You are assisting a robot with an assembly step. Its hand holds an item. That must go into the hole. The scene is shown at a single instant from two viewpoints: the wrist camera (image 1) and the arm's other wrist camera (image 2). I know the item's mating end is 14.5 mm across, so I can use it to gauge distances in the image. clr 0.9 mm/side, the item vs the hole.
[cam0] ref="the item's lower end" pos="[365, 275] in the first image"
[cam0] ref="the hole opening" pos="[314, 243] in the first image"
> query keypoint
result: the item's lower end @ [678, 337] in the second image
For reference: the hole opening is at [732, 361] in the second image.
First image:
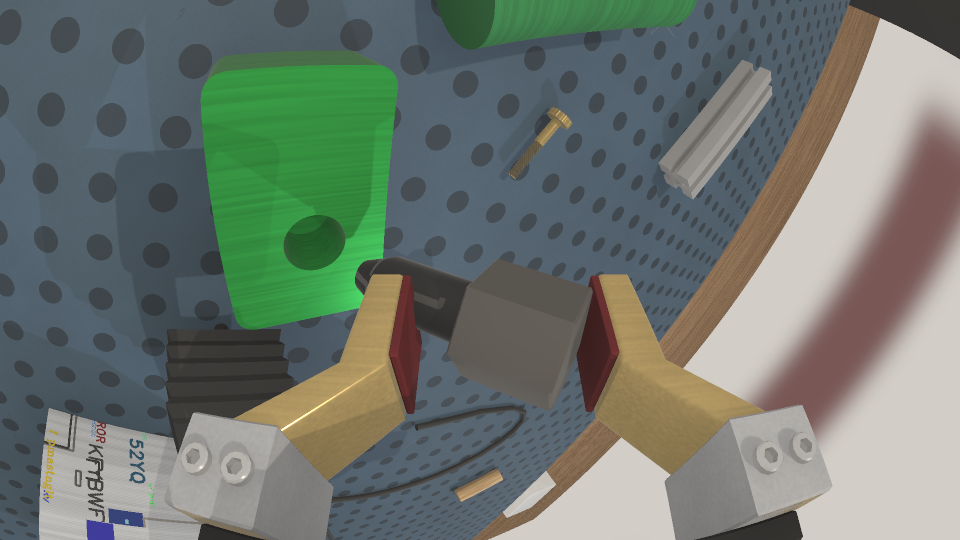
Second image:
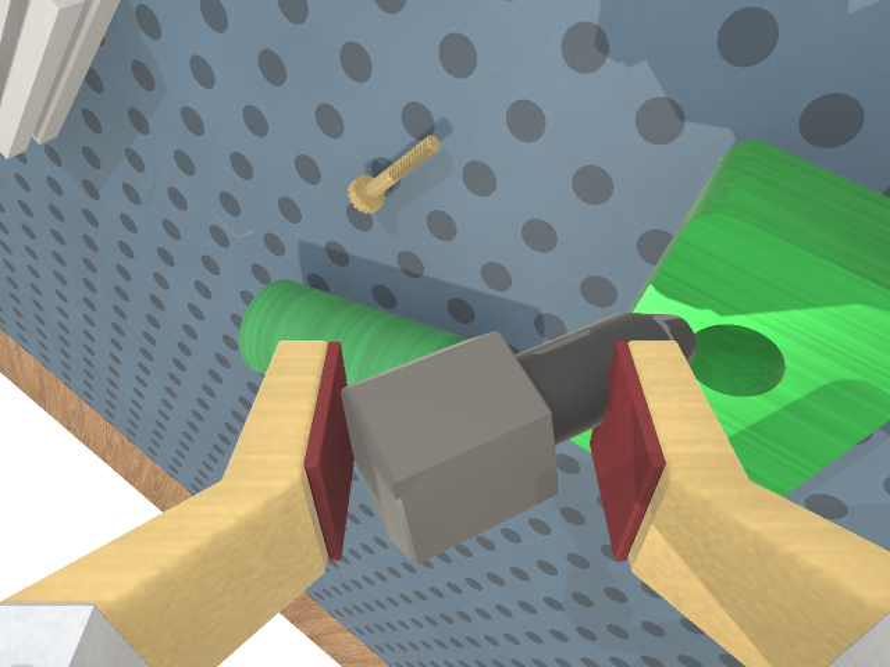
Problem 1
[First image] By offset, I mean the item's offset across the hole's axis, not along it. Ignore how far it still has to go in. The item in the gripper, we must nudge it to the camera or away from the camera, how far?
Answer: To the camera, 9 mm.

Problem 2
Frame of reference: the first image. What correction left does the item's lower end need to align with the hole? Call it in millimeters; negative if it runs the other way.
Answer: +8

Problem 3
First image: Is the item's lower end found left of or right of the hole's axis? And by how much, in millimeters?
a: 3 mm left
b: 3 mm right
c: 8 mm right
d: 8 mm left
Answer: c

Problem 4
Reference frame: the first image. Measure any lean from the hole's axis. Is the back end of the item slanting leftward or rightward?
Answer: It slants rightward.

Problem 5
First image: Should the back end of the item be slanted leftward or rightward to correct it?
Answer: It should be slanted leftward.
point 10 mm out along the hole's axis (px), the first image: [323, 266]
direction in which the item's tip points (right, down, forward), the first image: [-0.89, -0.29, 0.36]
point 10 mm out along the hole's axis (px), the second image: [719, 400]
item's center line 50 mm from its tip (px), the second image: [395, 461]
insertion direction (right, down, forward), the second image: [0.50, -0.60, 0.62]
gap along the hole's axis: 8 mm
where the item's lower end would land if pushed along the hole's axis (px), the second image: [690, 307]
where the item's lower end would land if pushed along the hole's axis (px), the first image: [356, 256]
